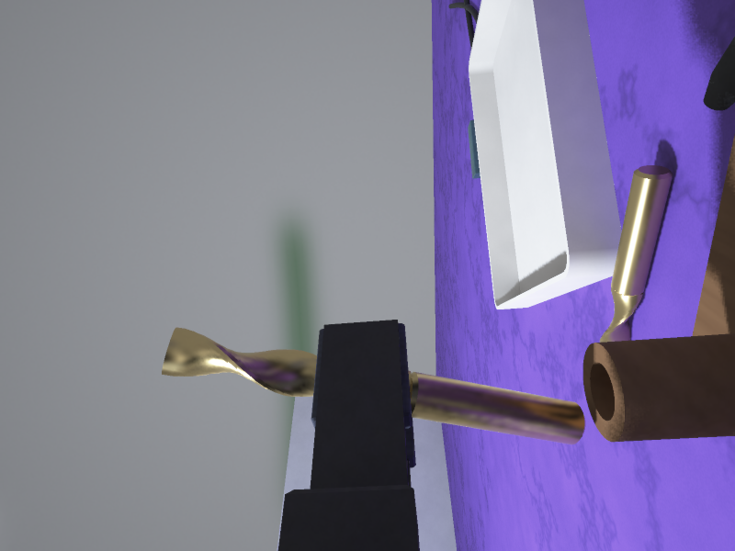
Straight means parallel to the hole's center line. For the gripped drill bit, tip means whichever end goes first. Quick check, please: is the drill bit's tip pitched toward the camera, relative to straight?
No
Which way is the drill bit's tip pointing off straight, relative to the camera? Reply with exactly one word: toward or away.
away
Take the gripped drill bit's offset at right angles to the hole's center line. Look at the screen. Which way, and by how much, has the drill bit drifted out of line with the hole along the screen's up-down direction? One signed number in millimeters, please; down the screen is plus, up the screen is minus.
+7 mm
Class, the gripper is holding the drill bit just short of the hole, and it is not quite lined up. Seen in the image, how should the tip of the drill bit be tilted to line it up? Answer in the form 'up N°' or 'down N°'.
up 12°
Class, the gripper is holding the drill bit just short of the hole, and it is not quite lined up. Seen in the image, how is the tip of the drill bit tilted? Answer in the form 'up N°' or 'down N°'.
down 12°
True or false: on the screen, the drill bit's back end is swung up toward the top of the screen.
True
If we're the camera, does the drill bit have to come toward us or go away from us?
toward us
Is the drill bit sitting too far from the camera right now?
Yes
